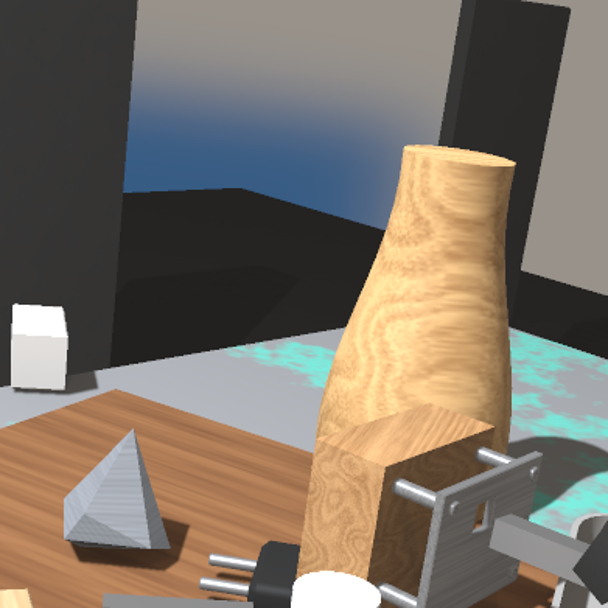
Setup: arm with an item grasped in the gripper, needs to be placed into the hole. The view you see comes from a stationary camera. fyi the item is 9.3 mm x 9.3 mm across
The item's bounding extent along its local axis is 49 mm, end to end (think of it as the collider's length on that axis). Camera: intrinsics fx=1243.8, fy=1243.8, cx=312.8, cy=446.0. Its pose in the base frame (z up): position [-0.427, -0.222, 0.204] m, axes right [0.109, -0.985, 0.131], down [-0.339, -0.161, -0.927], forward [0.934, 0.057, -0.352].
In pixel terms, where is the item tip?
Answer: (499, 530)
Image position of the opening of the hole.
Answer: (484, 517)
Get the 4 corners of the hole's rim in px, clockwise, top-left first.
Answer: (478, 506), (496, 498), (489, 529), (471, 537)
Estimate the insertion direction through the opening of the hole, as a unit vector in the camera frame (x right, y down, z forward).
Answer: [-0.77, -0.32, 0.55]
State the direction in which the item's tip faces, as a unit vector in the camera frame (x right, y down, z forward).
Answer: [-0.77, -0.31, 0.56]
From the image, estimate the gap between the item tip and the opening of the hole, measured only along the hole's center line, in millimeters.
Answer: 6.2
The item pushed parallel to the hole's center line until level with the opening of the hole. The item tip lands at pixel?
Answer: (482, 523)
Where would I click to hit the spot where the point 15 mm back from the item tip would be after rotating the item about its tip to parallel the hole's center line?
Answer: (542, 548)
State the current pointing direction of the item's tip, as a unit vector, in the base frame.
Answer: [0.54, 0.84, -0.01]
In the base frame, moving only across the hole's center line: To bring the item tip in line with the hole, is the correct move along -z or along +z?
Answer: +z
